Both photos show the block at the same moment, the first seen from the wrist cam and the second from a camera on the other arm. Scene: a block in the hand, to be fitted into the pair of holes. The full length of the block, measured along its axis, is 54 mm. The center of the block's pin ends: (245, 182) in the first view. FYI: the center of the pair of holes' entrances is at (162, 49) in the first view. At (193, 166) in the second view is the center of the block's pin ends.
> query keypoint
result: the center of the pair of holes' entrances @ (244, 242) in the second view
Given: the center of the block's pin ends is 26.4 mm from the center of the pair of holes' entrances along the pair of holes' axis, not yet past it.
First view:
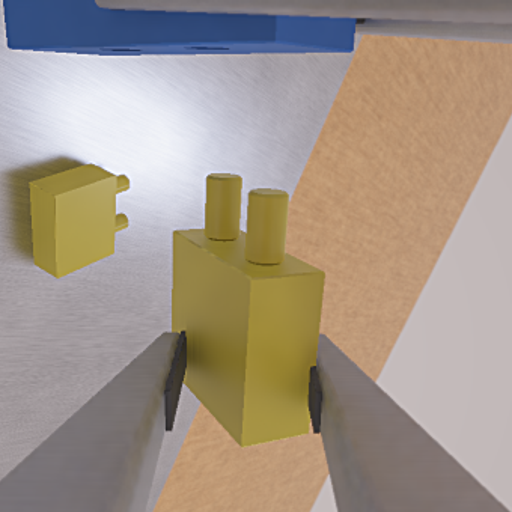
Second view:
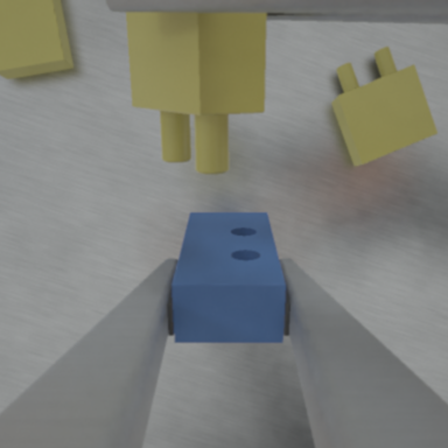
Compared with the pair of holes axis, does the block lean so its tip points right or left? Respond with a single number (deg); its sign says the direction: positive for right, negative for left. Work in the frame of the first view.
1

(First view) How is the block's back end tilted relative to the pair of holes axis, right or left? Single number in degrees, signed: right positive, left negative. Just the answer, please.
-1

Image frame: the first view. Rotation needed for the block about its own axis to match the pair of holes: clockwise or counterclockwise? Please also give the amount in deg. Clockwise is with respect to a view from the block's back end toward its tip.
clockwise, 30°

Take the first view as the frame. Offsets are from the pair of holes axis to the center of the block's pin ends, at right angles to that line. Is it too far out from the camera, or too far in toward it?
Too far out from the camera, 5.4 mm.

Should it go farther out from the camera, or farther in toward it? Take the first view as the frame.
Farther in toward the camera, 5.4 mm.
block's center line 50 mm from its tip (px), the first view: (234, 385)
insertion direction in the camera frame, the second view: [0.00, 0.92, 0.39]
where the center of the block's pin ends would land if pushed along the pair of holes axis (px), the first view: (248, 52)
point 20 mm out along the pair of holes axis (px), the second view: (245, 180)
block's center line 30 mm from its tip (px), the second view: (190, 48)

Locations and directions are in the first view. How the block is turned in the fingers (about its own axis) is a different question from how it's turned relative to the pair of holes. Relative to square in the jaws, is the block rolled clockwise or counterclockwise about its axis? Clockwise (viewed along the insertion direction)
clockwise
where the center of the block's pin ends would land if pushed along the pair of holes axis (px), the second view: (195, 254)
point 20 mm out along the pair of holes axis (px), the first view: (164, 153)
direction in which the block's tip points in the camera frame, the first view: [0.04, -0.92, -0.39]

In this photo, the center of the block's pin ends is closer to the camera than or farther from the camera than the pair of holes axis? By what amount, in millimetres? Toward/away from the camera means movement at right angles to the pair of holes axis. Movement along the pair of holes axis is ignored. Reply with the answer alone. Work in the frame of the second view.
closer, 10.6 mm
